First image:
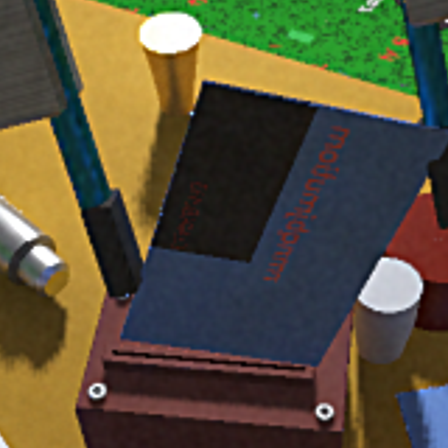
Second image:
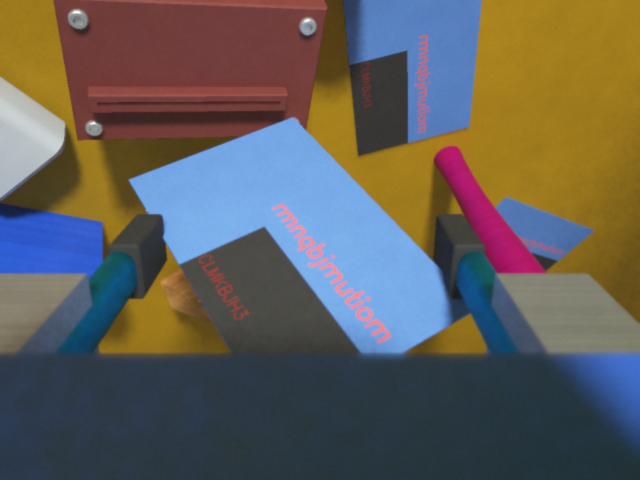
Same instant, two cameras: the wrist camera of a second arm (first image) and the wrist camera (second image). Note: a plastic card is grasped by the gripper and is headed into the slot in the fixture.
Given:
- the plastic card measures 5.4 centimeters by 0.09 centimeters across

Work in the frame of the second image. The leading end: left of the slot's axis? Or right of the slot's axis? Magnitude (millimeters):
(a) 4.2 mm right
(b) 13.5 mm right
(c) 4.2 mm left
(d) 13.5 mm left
a
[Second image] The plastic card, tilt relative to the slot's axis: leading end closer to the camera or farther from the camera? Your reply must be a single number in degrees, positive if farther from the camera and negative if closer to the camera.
1
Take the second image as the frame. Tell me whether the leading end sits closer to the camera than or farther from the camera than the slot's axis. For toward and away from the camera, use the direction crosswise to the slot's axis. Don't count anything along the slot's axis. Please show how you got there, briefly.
The second image: leading end at (215, 147), slot at (192, 103)
The first image: leading end at (221, 352), slot at (207, 360)
Let g be the gap along the axis, d the offset away from the second image's camera, and s the offset to the right in the second image
s ≈ 4.2 mm
In the second image it looks 13.5 mm out along the axis: 0.58 g + 0.81 d - 0.02 s = 13.5
In the first image it looks 1.8 mm out along the axis: 0.58 g - 0.81 d - 0.06 s = 1.8
Solving: g = 13.5 mm, d = 7.1 mm
Answer: farther
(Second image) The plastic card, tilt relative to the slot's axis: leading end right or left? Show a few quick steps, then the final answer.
Leading end at (215, 147)
50 mm back along its center line: (299, 256)
If it were straight, that would be at (240, 276)
The difference has a component of 62.2 px right
At about 4.01 px/mm, that's 62.2 / 4.01 = 15.5 mm
Its back end leans asin(15.5 / 50) = 18° that way, so its leading end points left
Answer: left
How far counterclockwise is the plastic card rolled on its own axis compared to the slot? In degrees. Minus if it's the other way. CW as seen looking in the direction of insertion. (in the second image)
10
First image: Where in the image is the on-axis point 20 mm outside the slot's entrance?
(203, 316)
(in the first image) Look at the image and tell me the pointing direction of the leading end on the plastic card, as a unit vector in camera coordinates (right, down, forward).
[-0.28, 0.59, 0.75]
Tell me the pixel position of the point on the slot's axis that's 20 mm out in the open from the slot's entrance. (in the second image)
(200, 145)
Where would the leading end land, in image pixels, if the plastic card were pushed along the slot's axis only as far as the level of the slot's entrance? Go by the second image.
(209, 120)
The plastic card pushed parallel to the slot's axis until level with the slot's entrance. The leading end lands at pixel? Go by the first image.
(223, 381)
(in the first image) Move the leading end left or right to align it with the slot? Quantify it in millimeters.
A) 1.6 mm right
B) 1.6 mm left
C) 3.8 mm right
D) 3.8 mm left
D
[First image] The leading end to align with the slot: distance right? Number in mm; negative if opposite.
-3.8
